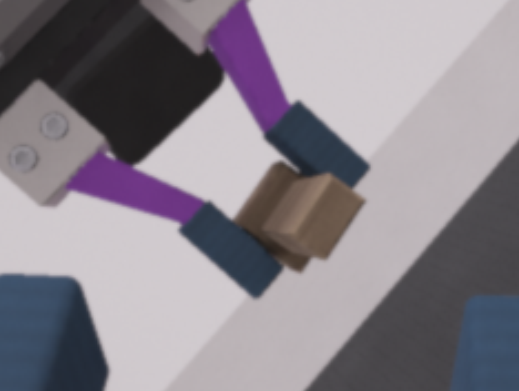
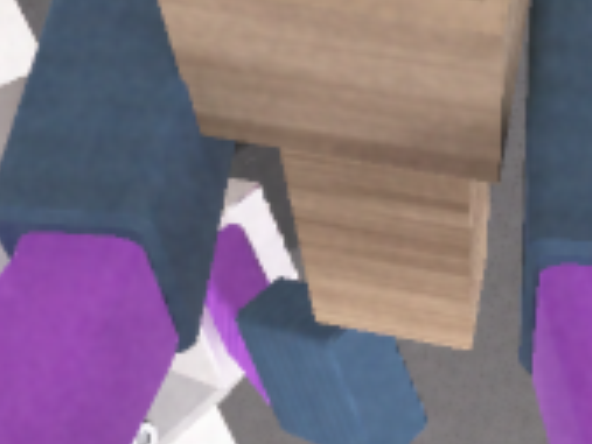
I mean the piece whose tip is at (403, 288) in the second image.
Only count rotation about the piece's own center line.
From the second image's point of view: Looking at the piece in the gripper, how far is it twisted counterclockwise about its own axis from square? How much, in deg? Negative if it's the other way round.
-6
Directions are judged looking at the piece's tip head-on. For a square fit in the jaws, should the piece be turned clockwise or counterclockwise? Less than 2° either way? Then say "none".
Clockwise
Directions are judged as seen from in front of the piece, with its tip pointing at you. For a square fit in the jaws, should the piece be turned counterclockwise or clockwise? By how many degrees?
6° clockwise
